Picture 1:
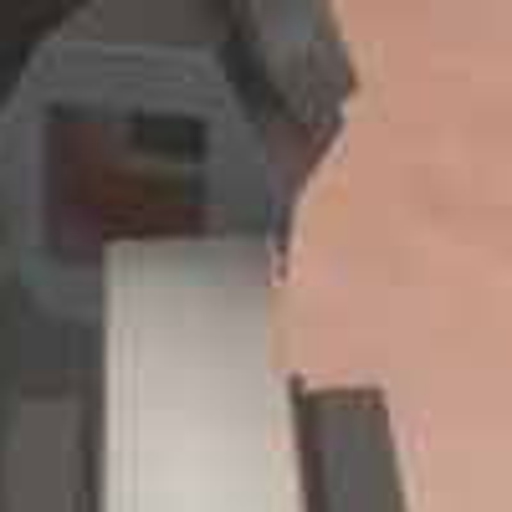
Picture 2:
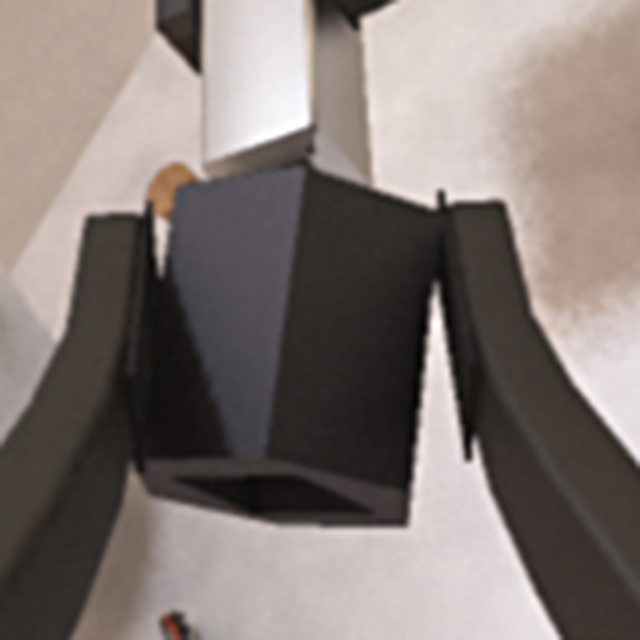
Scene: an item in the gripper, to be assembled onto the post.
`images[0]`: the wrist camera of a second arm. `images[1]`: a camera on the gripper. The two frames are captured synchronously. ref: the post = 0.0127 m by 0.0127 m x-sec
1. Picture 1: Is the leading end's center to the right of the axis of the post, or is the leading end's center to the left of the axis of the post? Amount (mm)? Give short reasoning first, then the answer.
Leading end at [123, 190], post at [192, 301]
Gap along the axis ≈ 8.5 mm
Pushed straight on, it lands at [123, 241]
Its miss has a component of 67.9 px to the left
Scale that way ≈ 13.45 px/mm
Offset = 67.9 / 13.45 = 5.0 mm
Answer: 5.0 mm left
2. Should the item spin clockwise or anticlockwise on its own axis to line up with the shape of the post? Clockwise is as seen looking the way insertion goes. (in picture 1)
Clockwise
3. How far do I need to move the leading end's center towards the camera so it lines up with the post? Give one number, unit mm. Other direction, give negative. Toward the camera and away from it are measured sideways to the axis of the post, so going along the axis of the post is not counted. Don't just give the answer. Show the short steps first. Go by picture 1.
Picture 1: leading end at [123, 190], post at [192, 301]
Picture 2: leading end at [311, 224], post at [289, 196]
Let g be the gap along the axis, d the offset away from picture 1's camera, and s the offset to the right in picture 1
s ≈ -5.0 mm
In picture 1 it looks 8.7 mm out along the axis: 0.48 g - 0.87 d - 0.03 s = 8.7
In picture 2 it looks 2.5 mm out along the axis: 0.79 g + 0.53 d + 0.3 s = 2.5
Solving: g = 8.5 mm, d = -5.1 mm
Answer: -5.1
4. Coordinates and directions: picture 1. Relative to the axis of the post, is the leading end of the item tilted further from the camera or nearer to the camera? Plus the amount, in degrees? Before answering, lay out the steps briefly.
Leading end at [123, 190]
20 mm back along its center line: [187, 121]
If it were straight, that would be at [125, 87]
The difference has a component of 29.7 px further from the camera
At about 10.83 px/mm, that's 29.7 / 10.83 = 2.7 mm
Its back end leans asin(2.7 / 20) = 8° that way, so its leading end points nearer to the camera
Answer: 8° nearer
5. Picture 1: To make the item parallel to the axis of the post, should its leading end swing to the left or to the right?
Right
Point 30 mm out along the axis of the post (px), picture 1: [184, 134]
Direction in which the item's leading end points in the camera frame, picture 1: [-0.19, 0.39, -0.90]
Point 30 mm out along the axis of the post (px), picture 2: [299, 477]
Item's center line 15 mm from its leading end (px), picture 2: [289, 385]
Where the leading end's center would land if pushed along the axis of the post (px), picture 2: [308, 149]
